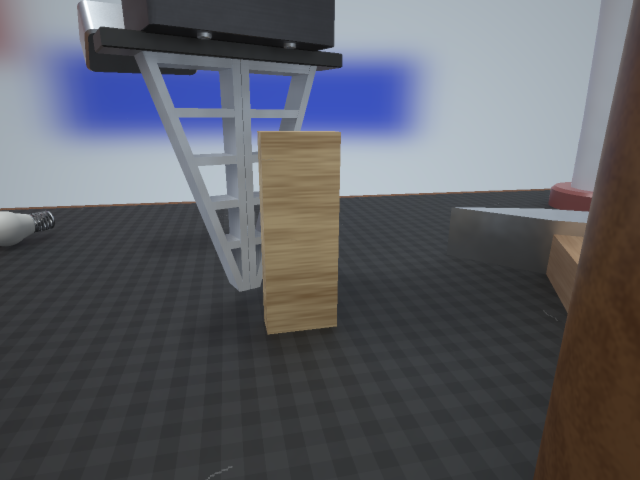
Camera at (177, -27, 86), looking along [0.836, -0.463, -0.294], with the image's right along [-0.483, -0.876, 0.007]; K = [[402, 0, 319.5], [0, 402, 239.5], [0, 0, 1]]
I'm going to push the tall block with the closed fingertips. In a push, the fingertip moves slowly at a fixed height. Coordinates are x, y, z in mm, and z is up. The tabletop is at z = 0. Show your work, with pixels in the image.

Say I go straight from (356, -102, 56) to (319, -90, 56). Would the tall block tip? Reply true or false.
Center of mass: (299, 234)
Path: (277, 181) to (286, 196)
The push is 56 mm up, and the edge of the base is 7 mm past the center of mass.
Tipping takes table friction over about 0.1, and most tables have more.
Answer: true
